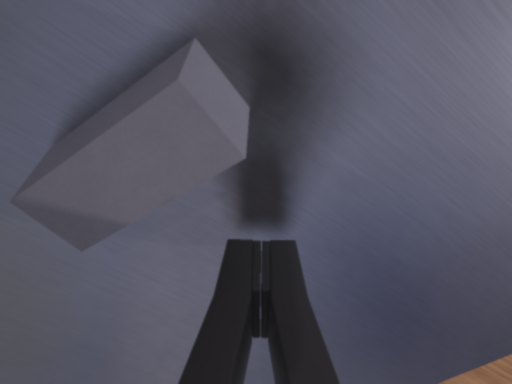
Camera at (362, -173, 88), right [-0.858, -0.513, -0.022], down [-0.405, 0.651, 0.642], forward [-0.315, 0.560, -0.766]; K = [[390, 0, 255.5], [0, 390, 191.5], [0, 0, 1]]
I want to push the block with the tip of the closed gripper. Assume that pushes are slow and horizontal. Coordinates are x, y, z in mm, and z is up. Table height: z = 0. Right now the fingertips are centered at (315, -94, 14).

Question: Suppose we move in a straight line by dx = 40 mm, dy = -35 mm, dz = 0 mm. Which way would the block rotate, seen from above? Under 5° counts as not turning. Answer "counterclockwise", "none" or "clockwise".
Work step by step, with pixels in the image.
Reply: The push goes from (261, 266) to (185, 112).
In the image, it goes mostly up.
The center of mass is at (134, 152). Projected to the push's height, it's at (131, 158).
The push's line passes right of the center of mass.
Pushing up, right of the center of mass, turns it counterclockwise.
Answer: counterclockwise

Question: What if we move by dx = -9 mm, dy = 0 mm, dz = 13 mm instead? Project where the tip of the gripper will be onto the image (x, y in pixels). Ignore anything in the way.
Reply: (288, 314)

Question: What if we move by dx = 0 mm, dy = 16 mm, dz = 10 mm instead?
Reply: (233, 322)

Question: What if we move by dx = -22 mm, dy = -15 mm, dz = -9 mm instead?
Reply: (346, 242)

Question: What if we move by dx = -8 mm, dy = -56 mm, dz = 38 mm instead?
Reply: (498, 283)
